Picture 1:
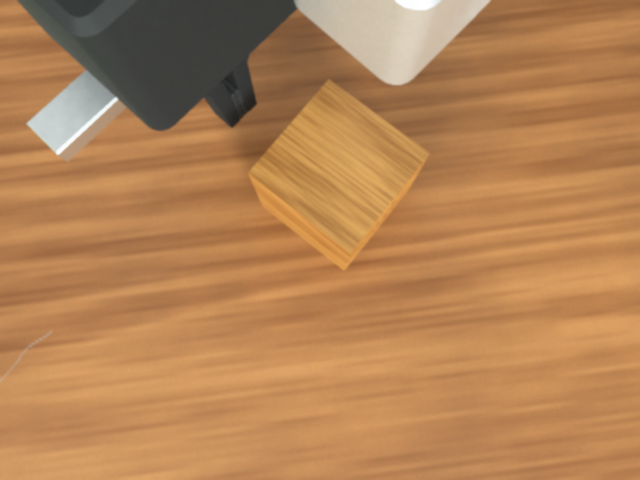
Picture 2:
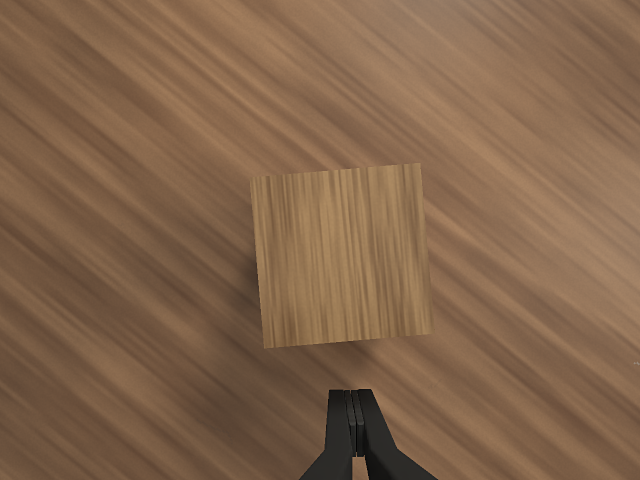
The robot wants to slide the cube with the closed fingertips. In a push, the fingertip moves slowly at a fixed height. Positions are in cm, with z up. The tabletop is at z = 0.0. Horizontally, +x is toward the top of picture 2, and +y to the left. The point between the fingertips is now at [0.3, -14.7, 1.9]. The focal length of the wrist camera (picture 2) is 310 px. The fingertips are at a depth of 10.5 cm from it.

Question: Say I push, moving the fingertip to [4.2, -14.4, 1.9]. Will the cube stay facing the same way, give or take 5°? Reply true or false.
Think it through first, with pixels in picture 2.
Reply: The push goes from [350, 403] to [341, 286].
In picture 2, it goes mostly up.
The center of mass is at [337, 252].
The push's line passes through the center of mass.
Pushing up, through the center of mass, slides it with almost no turn.
Answer: true

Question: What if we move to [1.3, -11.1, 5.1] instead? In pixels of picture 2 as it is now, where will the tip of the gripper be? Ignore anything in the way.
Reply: [211, 433]
